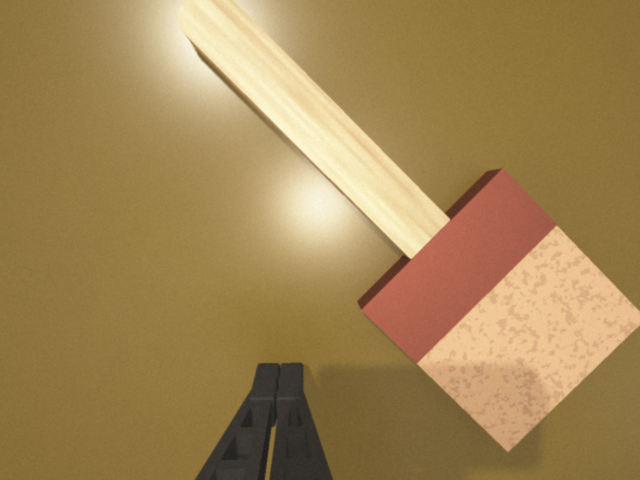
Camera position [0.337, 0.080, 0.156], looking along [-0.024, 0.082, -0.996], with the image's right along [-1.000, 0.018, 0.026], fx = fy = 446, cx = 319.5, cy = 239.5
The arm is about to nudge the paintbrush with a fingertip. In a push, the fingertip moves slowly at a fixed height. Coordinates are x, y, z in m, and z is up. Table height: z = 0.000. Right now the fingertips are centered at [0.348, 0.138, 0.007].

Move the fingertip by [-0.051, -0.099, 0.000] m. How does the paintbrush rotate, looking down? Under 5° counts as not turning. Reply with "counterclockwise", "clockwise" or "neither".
clockwise

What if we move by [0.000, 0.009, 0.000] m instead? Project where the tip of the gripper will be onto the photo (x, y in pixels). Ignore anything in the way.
[281, 399]

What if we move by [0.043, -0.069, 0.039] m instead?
[84, 164]
